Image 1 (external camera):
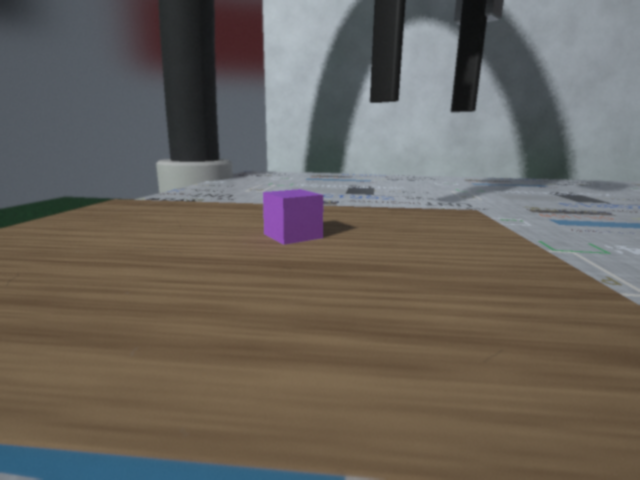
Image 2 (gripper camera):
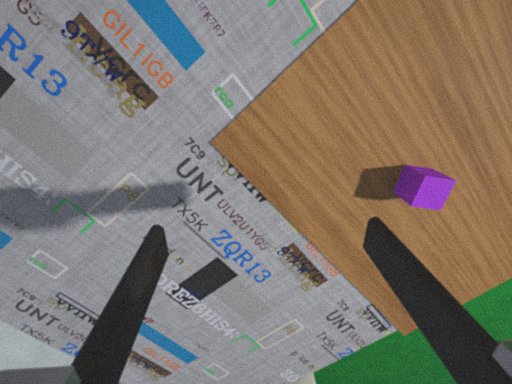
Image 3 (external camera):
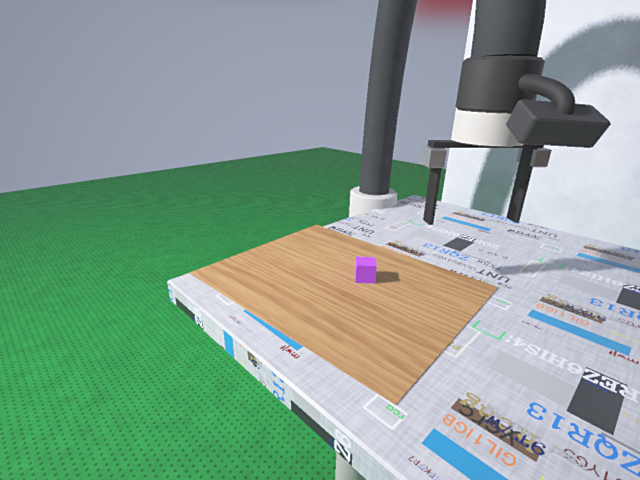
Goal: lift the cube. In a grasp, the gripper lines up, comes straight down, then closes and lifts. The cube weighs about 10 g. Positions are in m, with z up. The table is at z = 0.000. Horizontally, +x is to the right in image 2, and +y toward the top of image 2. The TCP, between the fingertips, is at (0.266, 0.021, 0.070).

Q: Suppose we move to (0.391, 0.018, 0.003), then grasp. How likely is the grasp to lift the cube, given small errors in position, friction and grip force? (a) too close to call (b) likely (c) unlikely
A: b
